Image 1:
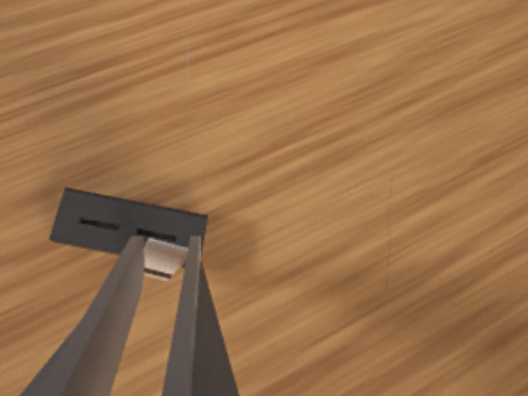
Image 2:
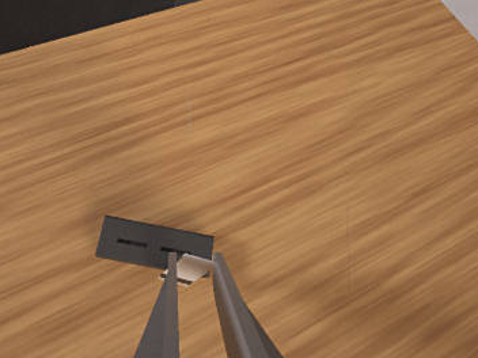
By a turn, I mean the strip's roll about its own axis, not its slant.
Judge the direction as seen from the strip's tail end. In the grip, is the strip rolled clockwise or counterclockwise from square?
clockwise
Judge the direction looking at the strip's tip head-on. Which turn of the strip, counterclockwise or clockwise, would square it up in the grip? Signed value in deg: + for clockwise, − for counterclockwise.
10
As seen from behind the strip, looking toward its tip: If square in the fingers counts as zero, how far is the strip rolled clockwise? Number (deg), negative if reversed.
10
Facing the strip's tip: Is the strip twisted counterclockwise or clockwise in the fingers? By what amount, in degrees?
counterclockwise, 10°
